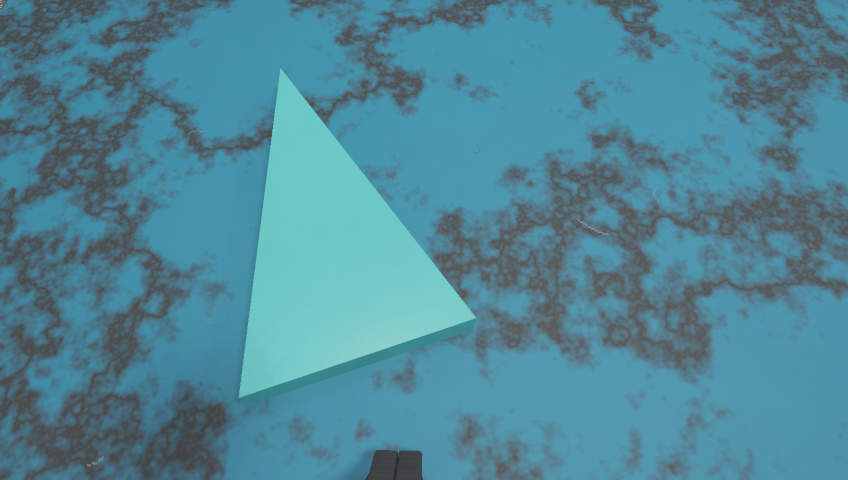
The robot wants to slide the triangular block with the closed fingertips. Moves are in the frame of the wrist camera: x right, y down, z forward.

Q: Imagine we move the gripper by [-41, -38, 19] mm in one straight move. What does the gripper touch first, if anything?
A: The triangular block

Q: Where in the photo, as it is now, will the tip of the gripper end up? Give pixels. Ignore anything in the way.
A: [277, 323]

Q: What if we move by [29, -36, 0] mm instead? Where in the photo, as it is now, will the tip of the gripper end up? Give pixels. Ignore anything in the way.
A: [497, 338]

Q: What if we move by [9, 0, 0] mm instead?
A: [430, 462]
